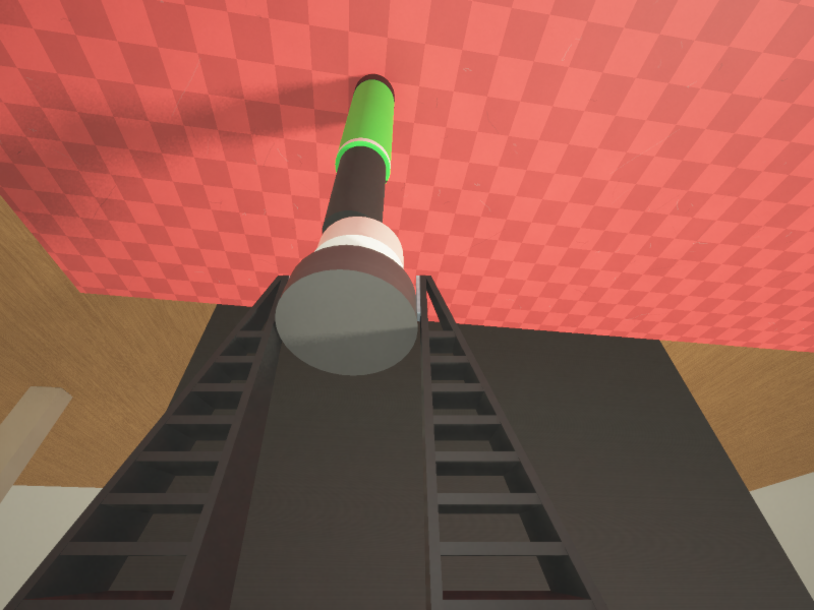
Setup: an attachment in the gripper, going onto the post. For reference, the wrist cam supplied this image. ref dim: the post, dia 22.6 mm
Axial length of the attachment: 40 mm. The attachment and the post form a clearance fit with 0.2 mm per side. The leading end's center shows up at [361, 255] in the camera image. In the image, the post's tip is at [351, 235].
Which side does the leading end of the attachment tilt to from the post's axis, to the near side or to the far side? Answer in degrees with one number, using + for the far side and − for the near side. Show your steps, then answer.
If it were straight, the attachment would be seen about 41° from end-on
It's seen about 31° from end-on
Its tail end leans 41 - 31 = 10° to the near side, so its leading end points to the far side
=> 10
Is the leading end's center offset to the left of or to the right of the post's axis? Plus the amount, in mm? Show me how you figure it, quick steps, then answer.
Leading end at [361, 255], post at [351, 235]
Gap along the axis ≈ 9.9 mm
Pushed straight on, it lands at [363, 238]
Its miss has a component of 11.6 px right
Scale that way ≈ 2.65 px/mm
Offset = 11.6 / 2.65 = 4.4 mm
=> Right, 4.4 mm
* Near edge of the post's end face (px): [355, 211]
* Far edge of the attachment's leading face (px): [355, 289]
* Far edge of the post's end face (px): [349, 257]
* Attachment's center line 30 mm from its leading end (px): [351, 306]
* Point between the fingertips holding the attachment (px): [355, 279]
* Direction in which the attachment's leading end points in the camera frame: [-0.01, -0.62, 0.79]
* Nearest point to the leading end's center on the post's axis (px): [349, 252]
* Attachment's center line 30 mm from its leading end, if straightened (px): [352, 319]
